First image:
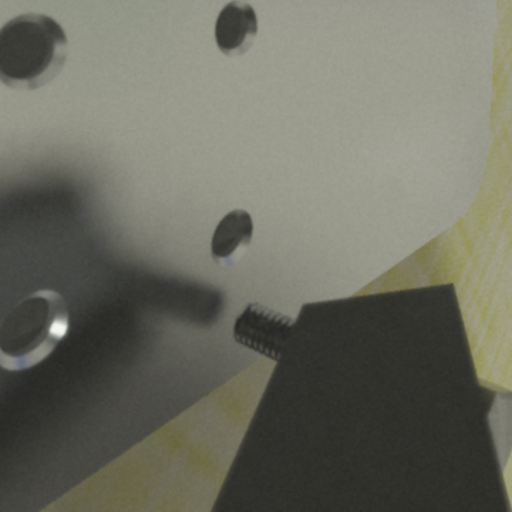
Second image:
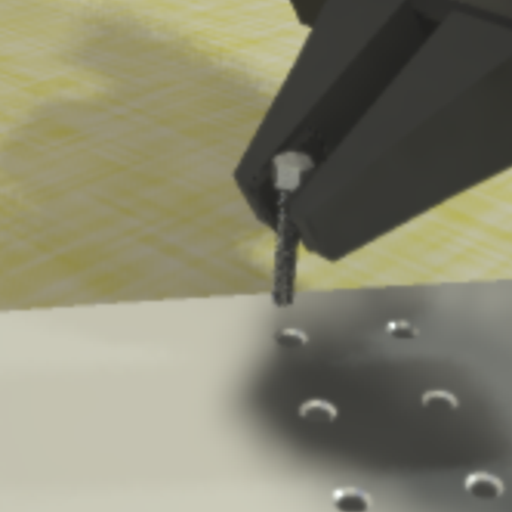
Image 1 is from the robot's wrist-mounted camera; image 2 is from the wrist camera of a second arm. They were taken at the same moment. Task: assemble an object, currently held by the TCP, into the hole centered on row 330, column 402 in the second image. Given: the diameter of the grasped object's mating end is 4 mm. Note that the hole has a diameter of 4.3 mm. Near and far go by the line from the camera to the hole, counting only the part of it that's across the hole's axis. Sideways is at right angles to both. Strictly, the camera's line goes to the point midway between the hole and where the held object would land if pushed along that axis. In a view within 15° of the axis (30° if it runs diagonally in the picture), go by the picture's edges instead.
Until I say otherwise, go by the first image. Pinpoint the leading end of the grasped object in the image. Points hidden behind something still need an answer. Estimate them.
(246, 321)
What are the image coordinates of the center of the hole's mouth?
(32, 329)
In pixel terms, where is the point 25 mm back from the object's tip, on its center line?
(474, 426)
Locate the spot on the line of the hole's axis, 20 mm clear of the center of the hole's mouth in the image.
(216, 451)
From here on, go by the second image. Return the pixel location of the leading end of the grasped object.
(282, 301)
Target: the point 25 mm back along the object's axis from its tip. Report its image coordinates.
(293, 172)
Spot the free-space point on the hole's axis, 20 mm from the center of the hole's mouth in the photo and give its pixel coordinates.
(415, 227)
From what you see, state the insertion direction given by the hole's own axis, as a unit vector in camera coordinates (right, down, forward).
[-0.06, 0.82, 0.56]
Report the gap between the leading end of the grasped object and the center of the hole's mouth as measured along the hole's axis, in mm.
2 mm
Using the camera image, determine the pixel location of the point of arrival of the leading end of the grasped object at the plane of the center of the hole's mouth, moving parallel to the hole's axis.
(281, 313)
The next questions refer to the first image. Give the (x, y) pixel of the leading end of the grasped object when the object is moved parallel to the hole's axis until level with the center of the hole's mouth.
(230, 313)
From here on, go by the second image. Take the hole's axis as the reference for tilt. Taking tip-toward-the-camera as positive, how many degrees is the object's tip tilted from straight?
-1.5 degrees
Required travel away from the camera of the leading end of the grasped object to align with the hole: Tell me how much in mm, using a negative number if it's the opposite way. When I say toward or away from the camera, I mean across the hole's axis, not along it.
-2
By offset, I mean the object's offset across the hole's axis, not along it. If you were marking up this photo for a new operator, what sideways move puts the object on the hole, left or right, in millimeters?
Right, 21 mm
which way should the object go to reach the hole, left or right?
right
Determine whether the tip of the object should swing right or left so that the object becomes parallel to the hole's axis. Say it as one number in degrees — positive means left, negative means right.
-1.4
